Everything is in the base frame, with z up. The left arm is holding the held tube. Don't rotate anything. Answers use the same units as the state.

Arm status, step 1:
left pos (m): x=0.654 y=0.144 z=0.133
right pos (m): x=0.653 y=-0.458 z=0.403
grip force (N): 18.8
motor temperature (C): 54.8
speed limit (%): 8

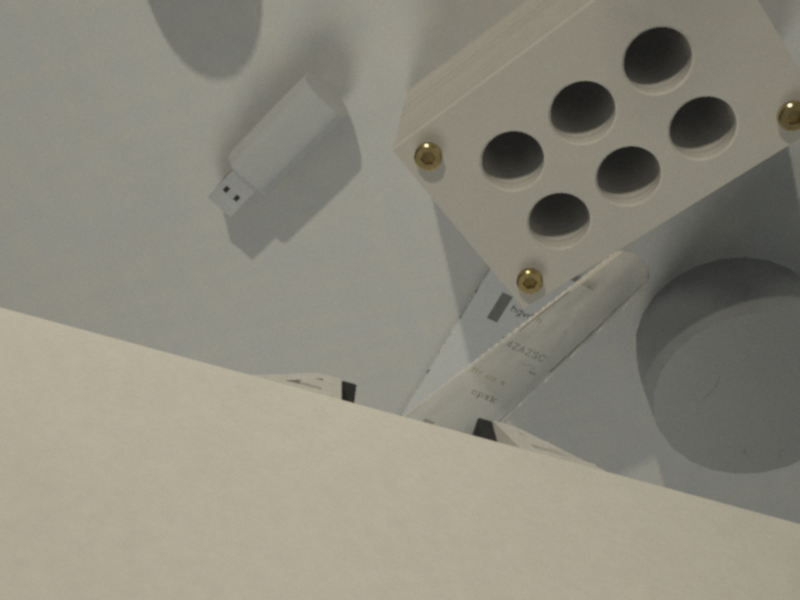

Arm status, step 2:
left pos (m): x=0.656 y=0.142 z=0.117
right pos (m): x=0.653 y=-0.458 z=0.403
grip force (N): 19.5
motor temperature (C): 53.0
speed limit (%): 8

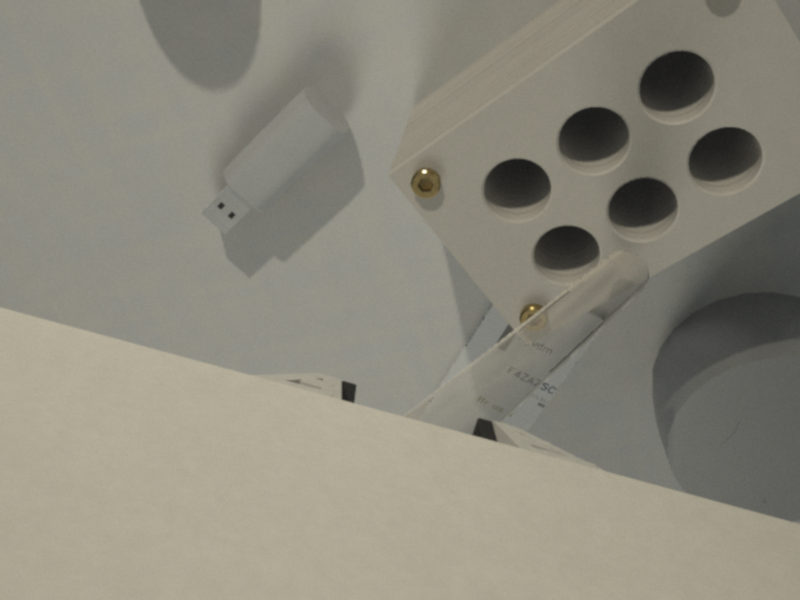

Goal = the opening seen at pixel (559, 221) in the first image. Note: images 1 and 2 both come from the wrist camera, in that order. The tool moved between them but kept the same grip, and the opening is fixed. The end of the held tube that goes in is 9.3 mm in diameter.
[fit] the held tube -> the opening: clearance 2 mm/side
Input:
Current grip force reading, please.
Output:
19.5 N
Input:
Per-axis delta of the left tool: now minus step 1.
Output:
x=0.002 y=-0.002 z=-0.016
